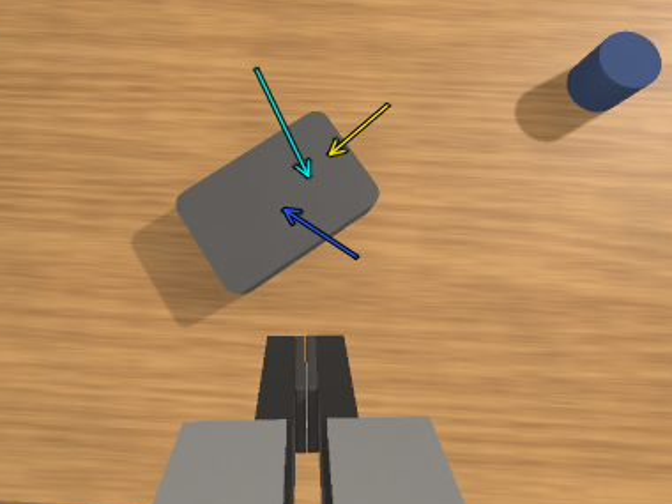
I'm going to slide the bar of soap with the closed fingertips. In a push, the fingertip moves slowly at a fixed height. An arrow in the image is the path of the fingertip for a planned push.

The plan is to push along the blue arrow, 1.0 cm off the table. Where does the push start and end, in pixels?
From (356, 256) to (284, 209)

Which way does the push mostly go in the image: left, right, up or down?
left

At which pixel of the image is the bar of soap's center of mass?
(279, 203)

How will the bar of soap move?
It slides along with almost no turn.
